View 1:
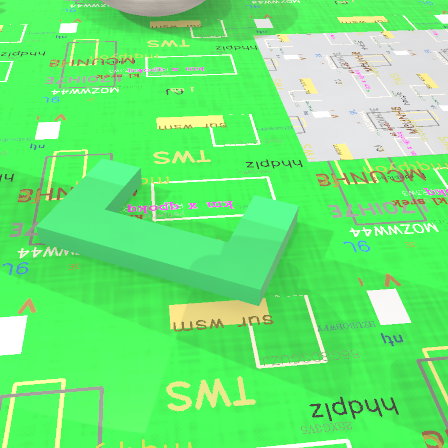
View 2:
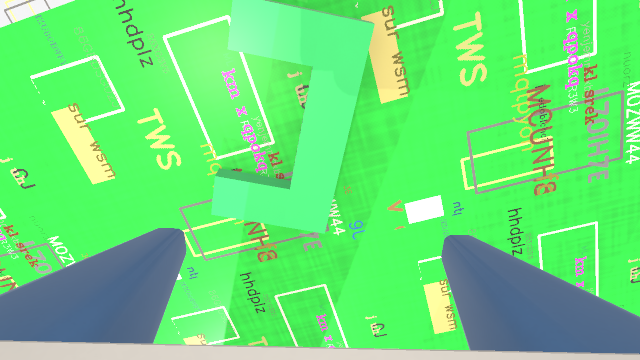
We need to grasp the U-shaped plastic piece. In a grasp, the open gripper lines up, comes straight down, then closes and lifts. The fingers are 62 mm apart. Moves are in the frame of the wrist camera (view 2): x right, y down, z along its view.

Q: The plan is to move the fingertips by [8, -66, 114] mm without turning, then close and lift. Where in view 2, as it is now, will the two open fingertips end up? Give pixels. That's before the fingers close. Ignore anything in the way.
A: [271, 79] and [392, 82]

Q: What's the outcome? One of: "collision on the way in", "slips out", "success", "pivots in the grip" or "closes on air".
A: closes on air

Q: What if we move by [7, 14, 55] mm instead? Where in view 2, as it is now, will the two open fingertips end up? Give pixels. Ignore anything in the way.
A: [252, 256] and [419, 260]
